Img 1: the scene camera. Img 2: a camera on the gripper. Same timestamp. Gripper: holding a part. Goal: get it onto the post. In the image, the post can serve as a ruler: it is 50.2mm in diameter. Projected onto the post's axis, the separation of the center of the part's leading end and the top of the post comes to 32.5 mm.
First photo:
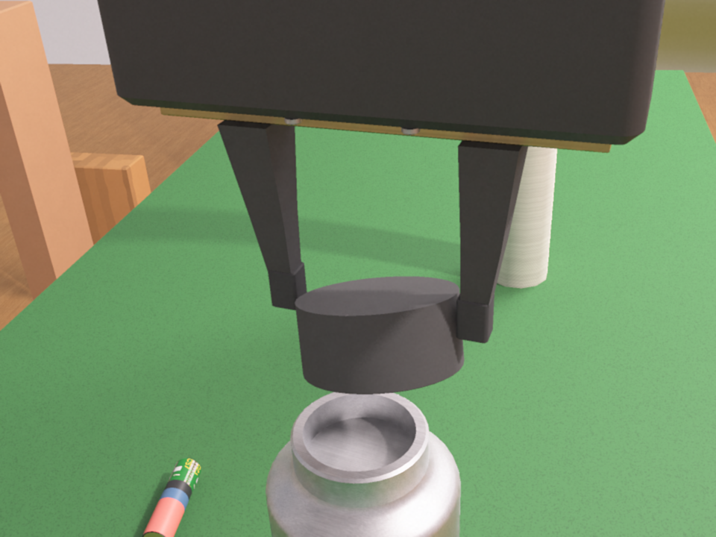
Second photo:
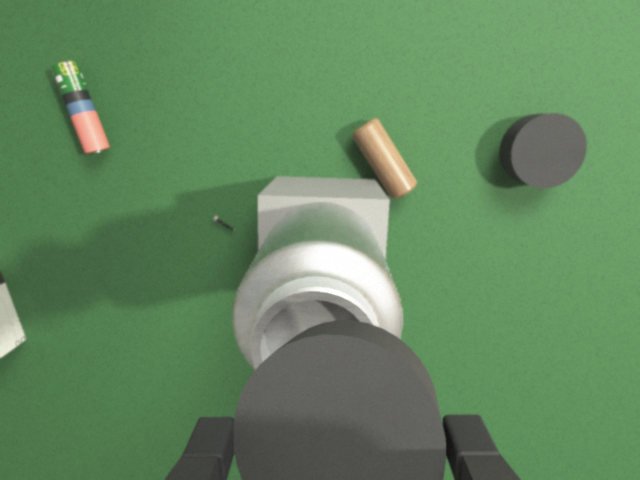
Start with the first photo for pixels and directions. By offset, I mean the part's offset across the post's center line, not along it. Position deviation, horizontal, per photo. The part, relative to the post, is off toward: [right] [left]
Right
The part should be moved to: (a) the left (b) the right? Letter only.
a
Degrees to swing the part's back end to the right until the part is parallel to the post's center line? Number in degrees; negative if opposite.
+2
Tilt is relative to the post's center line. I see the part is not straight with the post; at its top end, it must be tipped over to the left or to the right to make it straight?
It must be tipped to the right.
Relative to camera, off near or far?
Near
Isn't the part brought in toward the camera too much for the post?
Yes
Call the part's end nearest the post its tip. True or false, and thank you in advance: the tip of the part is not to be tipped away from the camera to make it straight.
False
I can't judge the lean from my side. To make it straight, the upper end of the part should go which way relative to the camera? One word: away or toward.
toward
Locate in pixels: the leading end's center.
(383, 365)
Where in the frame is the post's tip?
(359, 430)
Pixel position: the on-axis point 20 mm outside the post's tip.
(356, 386)
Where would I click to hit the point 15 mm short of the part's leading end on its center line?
(379, 322)
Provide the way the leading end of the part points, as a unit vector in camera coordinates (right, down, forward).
[0.09, 0.98, 0.19]
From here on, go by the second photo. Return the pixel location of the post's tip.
(315, 350)
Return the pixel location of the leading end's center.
(347, 408)
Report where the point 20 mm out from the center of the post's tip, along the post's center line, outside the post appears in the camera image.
(313, 381)
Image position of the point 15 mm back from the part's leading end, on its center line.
(340, 427)
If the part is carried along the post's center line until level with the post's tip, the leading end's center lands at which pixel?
(344, 354)
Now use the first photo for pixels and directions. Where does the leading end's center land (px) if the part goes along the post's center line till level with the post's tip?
(386, 439)
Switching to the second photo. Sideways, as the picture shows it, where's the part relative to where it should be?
Too far right
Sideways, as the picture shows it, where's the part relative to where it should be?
Too far right
